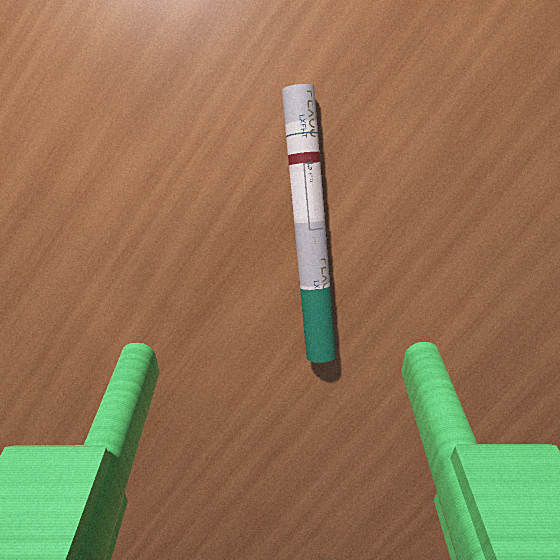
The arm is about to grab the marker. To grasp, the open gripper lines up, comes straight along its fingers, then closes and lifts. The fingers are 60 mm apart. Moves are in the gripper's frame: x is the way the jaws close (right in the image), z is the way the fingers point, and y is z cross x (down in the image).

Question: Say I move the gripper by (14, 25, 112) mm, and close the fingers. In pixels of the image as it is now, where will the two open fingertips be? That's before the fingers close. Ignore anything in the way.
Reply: (247, 227) and (369, 227)

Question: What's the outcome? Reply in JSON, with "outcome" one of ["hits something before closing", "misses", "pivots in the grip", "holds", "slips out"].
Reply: {"outcome": "misses"}

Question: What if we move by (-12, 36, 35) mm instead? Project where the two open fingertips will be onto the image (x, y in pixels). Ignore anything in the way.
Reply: (164, 359) and (331, 358)

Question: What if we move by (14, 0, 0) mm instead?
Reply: (217, 359) and (460, 358)

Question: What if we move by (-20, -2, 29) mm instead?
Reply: (111, 282) and (313, 281)
